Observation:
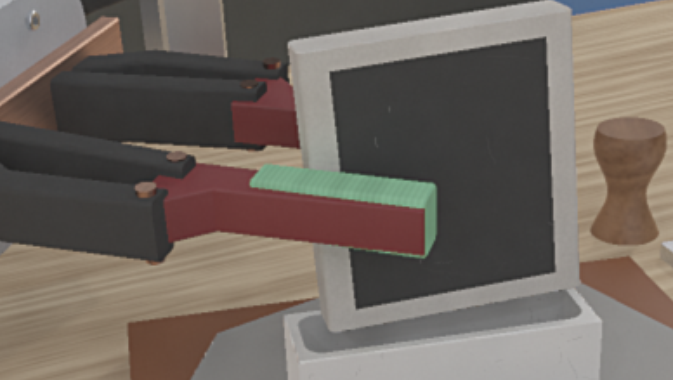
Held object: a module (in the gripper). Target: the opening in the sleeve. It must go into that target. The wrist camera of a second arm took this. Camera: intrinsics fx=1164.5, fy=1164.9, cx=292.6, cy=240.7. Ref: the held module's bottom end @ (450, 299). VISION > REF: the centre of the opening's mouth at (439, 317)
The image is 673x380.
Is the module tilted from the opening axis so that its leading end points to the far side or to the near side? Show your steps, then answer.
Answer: Leading end at (450, 299)
50 mm back along its center line: (434, 95)
If it were straight, that would be at (448, 97)
The difference has a component of 3.6 px to the far side
At about 1.47 px/mm, that's 3.6 / 1.47 = 2.4 mm
Its top leans asin(2.4 / 50) = 3° that way, so its leading end points to the near side
=> Near side
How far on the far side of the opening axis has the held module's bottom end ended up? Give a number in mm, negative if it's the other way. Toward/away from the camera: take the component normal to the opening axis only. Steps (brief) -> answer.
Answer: Leading end at (450, 299), opening at (439, 317)
Gap along the axis ≈ 1.9 mm
Pushed straight in, it lands at (450, 306)
Its miss has a component of 10.8 px to the far side
Scale that way ≈ 2.07 px/mm
Offset = 10.8 / 2.07 = 5.2 mm
=> 5.2
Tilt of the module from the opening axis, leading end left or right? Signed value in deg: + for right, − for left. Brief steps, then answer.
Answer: Leading end at (450, 299)
50 mm back along its center line: (434, 95)
If it were straight, that would be at (448, 97)
The difference has a component of 14.3 px left
At about 4.59 px/mm, that's 14.3 / 4.59 = 3.1 mm
Its top leans asin(3.1 / 50) = 4° that way, so its leading end points right
=> 4
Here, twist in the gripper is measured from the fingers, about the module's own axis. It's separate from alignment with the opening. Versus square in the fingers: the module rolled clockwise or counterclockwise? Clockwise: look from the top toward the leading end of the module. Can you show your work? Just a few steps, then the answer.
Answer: Across its leading end, its midline runs from (325, 322) to (571, 276)
Square in the fingers, that would run from (330, 292) to (580, 307)
So it's rolled about 32° counterclockwise
=> Counterclockwise
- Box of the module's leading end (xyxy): [319, 266, 582, 334]
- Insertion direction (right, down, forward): [0.06, 0.90, 0.43]
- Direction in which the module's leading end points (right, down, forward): [0.12, 0.92, 0.38]
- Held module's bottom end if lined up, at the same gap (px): (439, 310)
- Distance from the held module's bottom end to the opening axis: 5.8 mm
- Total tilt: 5°
